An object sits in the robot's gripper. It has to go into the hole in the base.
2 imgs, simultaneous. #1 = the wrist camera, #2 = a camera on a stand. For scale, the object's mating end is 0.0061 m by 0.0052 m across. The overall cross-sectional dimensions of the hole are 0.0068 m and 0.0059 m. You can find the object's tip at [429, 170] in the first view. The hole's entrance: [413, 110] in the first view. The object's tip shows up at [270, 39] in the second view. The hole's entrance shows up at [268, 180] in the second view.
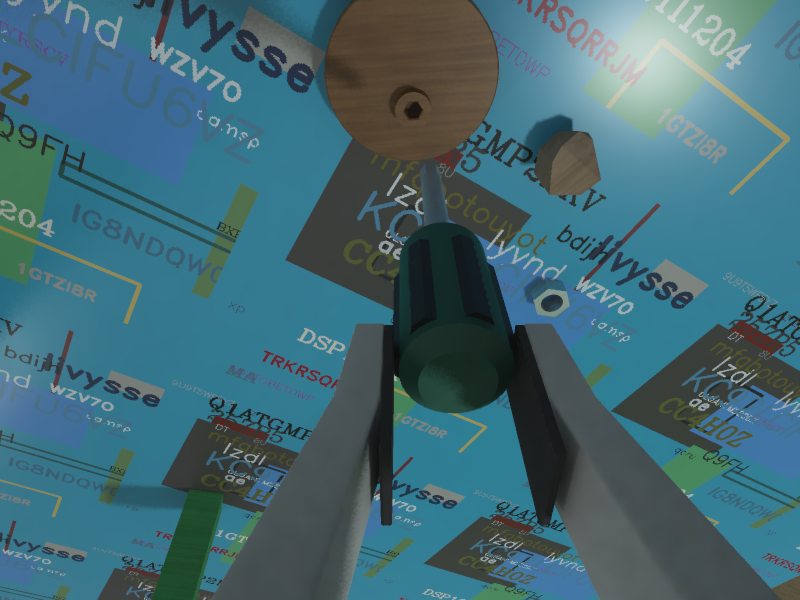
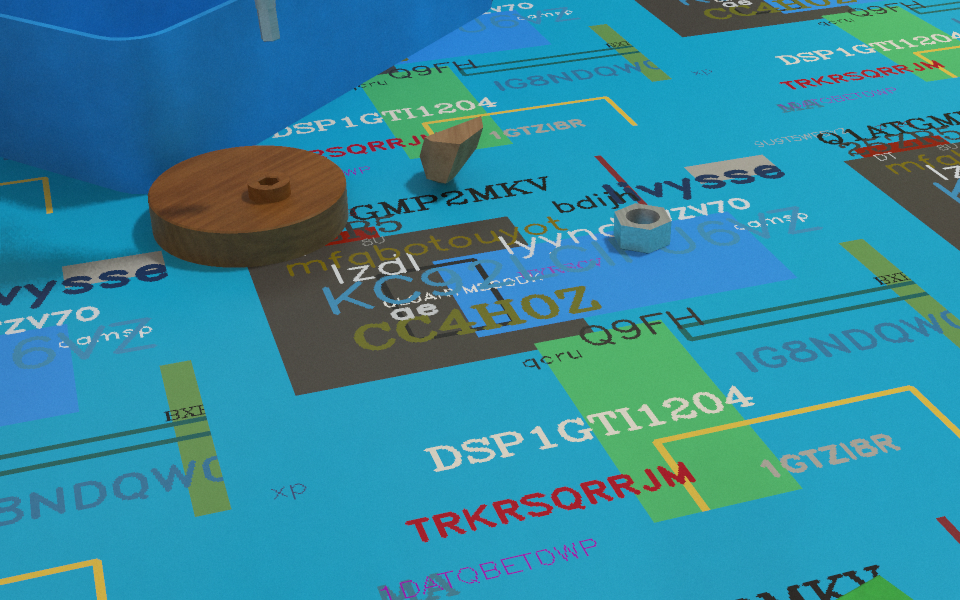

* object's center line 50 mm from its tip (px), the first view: [439, 244]
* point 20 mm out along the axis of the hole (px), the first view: [414, 130]
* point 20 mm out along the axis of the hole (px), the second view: [262, 122]
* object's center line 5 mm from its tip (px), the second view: [268, 23]
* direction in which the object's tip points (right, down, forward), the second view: [0.08, 0.88, 0.46]
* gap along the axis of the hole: 46 mm
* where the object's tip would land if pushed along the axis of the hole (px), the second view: [284, 178]
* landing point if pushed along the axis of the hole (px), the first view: [424, 118]

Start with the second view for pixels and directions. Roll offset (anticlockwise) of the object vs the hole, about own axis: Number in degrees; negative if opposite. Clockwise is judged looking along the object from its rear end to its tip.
-5

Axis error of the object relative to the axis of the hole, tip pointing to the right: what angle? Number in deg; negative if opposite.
3

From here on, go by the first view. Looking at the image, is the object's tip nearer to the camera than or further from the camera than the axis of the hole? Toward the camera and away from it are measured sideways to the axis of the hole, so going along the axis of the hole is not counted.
further

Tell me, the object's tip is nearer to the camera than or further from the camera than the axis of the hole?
further
